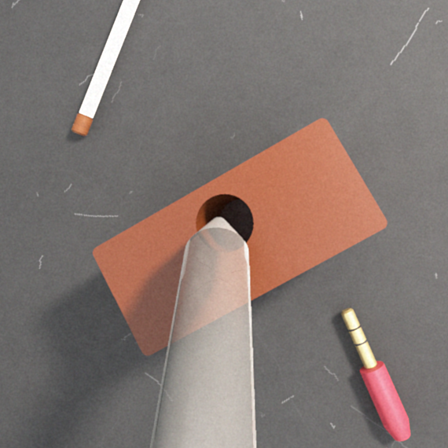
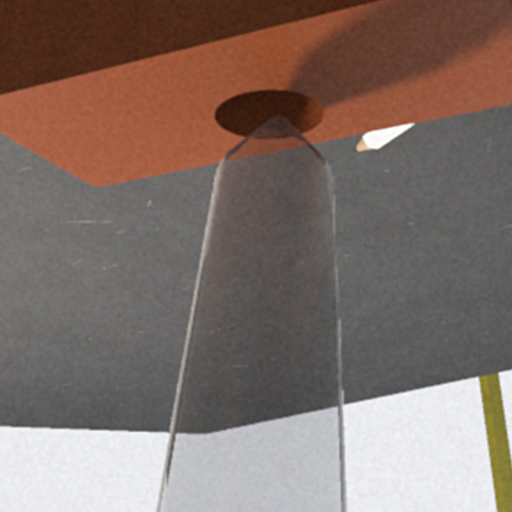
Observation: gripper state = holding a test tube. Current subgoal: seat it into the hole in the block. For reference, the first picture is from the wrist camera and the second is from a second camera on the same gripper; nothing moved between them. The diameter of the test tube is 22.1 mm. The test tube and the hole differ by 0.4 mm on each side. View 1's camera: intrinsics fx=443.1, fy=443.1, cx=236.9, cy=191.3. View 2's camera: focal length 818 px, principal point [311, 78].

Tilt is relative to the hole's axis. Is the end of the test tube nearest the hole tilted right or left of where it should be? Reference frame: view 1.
left
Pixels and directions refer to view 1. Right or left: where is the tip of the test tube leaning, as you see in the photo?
left
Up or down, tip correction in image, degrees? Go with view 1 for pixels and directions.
Down 32°
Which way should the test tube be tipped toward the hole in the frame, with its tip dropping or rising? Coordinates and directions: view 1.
dropping
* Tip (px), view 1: [218, 223]
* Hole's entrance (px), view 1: [224, 223]
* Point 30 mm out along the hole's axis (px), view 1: [209, 224]
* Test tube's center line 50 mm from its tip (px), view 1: [212, 318]
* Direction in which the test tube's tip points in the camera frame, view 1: [0.00, -0.48, 0.88]
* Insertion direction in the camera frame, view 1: [0.13, 0.05, 0.99]
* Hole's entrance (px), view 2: [269, 115]
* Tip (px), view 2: [278, 128]
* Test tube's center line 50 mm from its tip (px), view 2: [266, 302]
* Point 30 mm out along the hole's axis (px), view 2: [272, 257]
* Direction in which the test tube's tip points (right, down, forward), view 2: [0.00, -0.48, 0.88]
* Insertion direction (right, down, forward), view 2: [-0.04, -0.87, 0.49]
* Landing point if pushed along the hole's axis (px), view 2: [278, 116]
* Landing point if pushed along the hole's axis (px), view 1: [220, 223]
